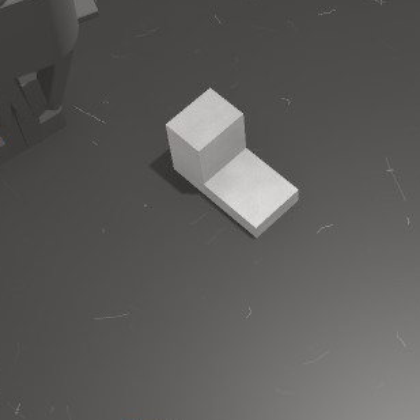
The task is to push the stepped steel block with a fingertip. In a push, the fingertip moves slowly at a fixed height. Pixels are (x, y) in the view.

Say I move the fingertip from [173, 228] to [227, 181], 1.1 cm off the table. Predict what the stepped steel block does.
It slides, and turns counterclockwise by about 25° (seen from above).
